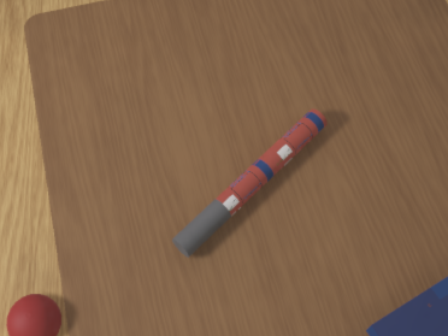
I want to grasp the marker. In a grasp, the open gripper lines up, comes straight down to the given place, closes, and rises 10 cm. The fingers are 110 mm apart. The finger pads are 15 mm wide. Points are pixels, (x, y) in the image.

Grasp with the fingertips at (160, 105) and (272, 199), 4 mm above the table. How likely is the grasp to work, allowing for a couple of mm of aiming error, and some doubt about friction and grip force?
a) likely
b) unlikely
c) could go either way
a
